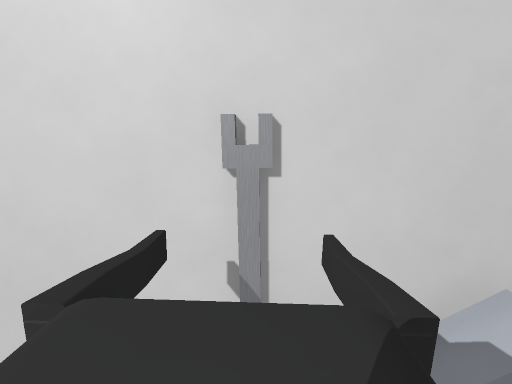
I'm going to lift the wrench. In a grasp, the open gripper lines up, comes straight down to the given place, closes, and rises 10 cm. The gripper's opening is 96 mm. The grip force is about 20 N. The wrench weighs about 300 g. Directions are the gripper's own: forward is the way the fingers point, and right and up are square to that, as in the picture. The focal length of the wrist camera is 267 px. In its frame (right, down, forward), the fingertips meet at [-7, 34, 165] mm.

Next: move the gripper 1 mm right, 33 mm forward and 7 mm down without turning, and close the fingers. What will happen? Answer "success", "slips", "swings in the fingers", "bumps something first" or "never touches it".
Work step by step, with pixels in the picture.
Open fingertips: [184, 236] and [313, 240]
Their height above the table: 18 mm
Way in: clear.
Between the pads: nothing. They close 8 mm short of it.
Answer: never touches it
